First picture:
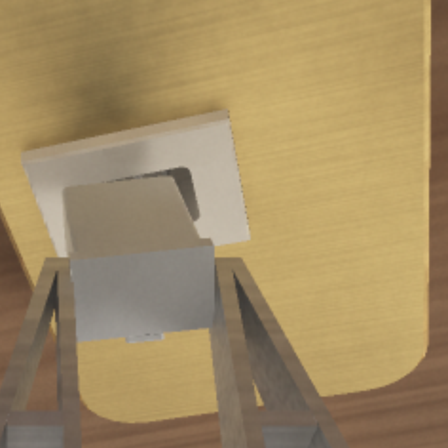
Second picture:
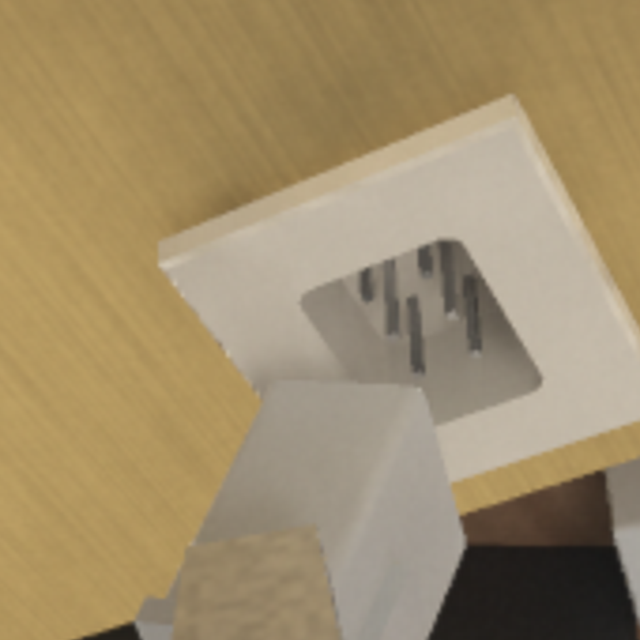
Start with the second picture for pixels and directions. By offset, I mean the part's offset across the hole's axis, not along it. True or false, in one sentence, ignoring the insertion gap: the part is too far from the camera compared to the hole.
True, it is too far from the camera.
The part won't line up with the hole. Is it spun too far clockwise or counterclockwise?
It's spun 11° too far clockwise.
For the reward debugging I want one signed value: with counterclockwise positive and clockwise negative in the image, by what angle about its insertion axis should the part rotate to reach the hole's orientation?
11°
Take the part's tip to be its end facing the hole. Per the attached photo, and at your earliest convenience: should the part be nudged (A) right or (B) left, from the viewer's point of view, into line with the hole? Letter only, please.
A
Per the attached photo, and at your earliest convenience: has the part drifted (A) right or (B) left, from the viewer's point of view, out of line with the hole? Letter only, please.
B
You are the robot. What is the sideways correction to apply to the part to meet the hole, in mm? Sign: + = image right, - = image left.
+4 mm
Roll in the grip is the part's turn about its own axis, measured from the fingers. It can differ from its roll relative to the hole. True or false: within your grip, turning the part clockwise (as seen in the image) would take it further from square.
False
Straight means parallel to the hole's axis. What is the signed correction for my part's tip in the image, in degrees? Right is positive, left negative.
-21°
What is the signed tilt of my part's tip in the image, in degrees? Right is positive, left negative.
21°
